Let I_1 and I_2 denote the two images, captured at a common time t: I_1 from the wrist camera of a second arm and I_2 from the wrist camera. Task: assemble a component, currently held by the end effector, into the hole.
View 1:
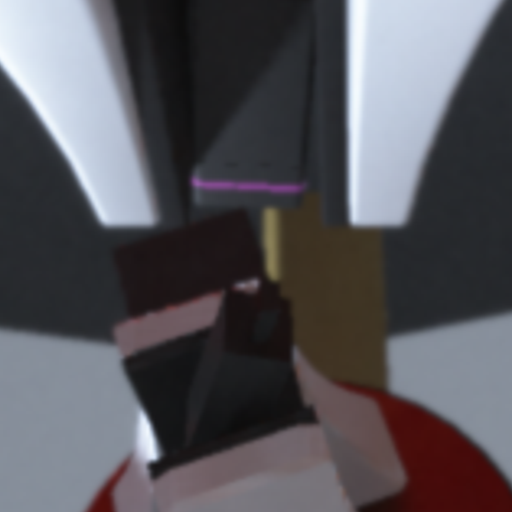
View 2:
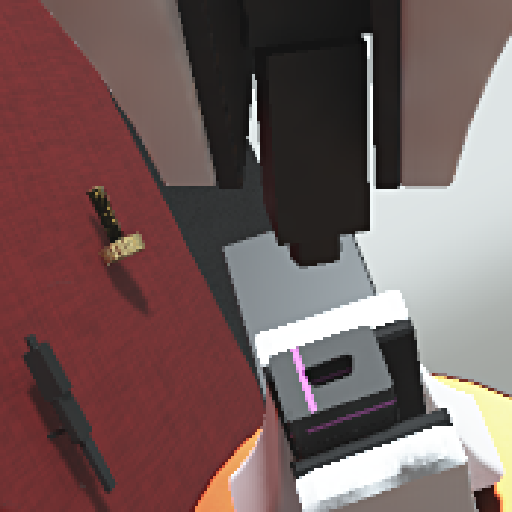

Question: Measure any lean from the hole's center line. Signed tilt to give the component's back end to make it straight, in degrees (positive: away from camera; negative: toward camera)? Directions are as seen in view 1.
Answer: +10.7°

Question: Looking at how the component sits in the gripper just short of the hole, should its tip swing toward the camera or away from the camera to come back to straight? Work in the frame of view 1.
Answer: Its tip should swing 10.7° toward the camera.

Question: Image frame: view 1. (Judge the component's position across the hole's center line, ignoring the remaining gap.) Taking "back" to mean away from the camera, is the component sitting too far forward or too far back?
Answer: too far forward

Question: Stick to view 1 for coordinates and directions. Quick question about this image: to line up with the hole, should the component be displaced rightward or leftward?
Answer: It should be displaced leftward.

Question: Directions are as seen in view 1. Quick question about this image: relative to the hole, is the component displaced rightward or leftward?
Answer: It's displaced rightward.

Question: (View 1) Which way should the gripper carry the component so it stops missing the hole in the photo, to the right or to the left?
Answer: It should carry it to the left.

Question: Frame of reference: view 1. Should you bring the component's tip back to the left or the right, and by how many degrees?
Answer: The left, 12.2°

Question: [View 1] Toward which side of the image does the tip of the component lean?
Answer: Right
